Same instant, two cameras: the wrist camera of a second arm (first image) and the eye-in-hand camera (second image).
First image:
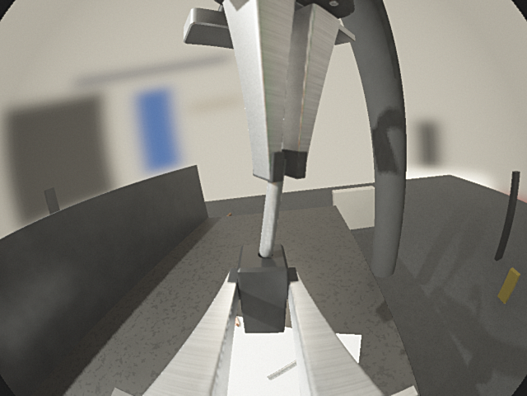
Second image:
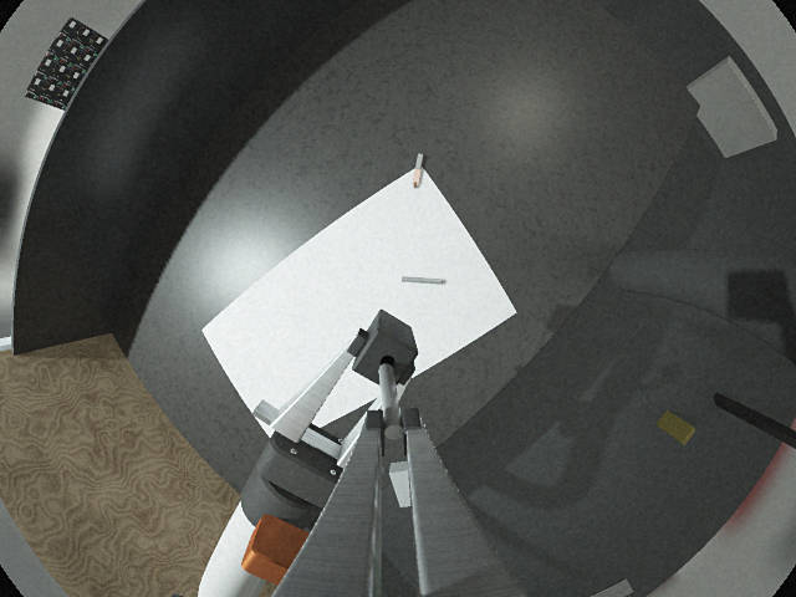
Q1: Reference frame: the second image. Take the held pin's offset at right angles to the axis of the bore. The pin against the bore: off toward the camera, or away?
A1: away
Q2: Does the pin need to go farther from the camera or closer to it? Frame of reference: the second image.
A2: Closer to the camera, by 2.9 mm.
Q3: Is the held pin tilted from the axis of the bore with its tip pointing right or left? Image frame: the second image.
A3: left
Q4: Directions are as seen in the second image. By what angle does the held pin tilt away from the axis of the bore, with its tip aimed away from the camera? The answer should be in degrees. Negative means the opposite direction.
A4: -7
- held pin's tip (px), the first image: (265, 256)
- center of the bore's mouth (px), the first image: (265, 254)
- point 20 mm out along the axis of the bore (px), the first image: (264, 226)
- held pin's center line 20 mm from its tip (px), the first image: (269, 228)
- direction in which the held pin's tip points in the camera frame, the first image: [-0.11, 0.95, 0.30]
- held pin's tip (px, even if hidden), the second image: (385, 367)
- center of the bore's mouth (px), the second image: (388, 362)
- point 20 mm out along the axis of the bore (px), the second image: (387, 375)
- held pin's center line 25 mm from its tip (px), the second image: (388, 389)
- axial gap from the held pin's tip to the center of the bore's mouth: 0.3 mm
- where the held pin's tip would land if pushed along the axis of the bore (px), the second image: (385, 367)
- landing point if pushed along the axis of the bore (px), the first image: (265, 256)
